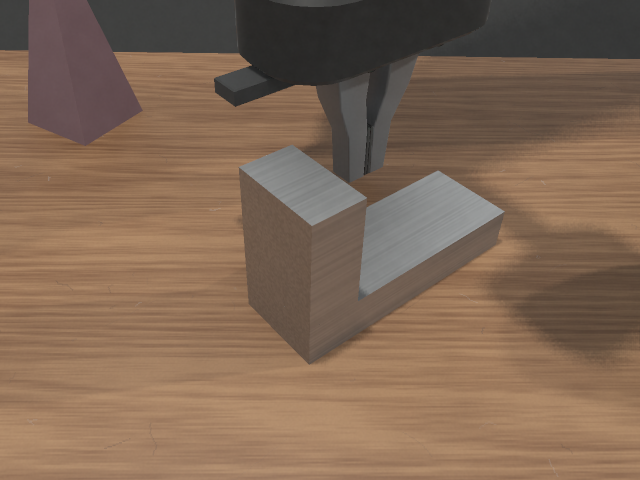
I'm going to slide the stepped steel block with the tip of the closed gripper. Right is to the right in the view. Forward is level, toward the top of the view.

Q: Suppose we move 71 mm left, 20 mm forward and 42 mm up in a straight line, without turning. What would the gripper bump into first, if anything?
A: Nothing
